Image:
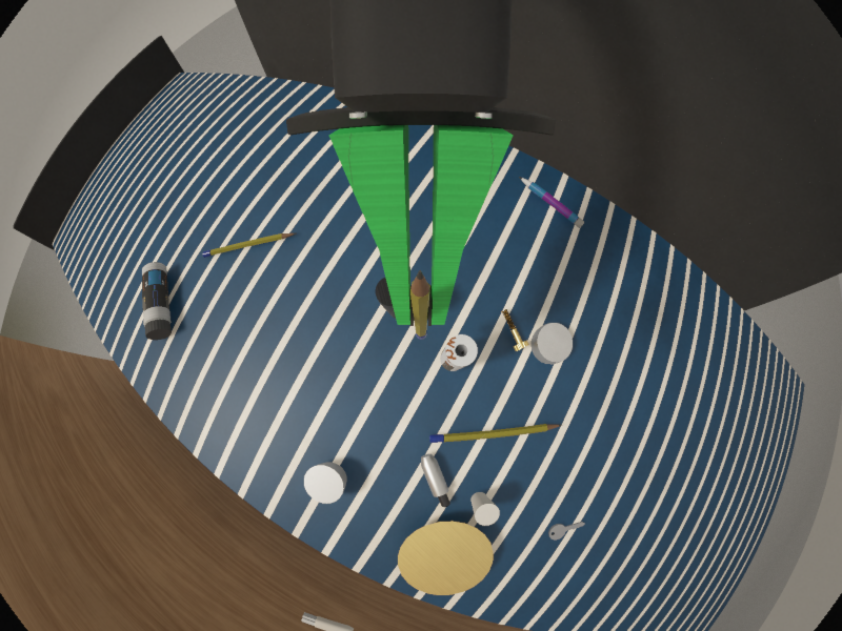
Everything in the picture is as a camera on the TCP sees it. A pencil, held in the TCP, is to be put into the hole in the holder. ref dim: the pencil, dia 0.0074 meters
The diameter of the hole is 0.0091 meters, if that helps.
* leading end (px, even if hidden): (421, 334)
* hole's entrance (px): (461, 350)
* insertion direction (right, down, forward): [0.00, 0.23, 0.97]
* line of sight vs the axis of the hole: 10°
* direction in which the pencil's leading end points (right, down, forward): [0.00, 0.20, 0.98]
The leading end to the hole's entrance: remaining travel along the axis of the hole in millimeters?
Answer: Hard to tell when looking along the axis: about 0 to 20 mm. A side view would settle it.
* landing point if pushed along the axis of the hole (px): (421, 336)
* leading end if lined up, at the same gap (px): (463, 349)
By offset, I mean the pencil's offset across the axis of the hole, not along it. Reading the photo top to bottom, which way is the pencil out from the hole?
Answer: Toward the top
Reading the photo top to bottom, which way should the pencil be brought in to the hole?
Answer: Toward the bottom
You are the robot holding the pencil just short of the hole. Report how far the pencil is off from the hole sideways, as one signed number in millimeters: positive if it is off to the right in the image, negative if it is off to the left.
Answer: -29 mm
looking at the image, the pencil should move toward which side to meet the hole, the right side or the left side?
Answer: the right side
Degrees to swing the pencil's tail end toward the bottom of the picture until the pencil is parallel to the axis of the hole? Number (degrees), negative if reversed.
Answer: -1
